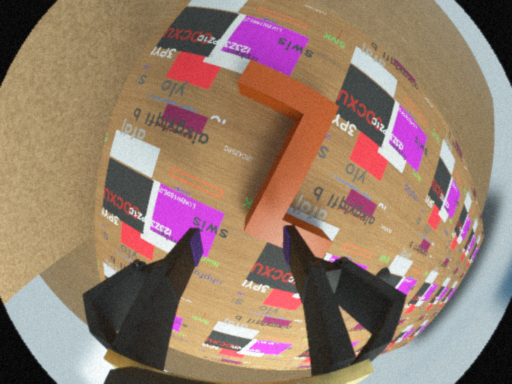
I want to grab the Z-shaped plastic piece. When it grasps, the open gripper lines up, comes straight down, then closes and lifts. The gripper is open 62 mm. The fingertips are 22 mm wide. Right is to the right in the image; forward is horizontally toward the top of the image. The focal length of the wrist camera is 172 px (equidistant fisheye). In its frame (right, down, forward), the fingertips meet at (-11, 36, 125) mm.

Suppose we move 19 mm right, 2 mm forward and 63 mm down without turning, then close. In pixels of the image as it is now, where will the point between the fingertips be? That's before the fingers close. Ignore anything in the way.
(262, 210)

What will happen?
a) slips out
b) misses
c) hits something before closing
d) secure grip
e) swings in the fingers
c

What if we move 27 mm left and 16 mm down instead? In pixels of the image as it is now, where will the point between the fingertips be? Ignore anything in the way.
(210, 230)

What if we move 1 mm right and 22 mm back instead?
(244, 263)

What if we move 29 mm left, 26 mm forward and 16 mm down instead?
(205, 201)

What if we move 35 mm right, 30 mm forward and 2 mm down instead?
(289, 200)
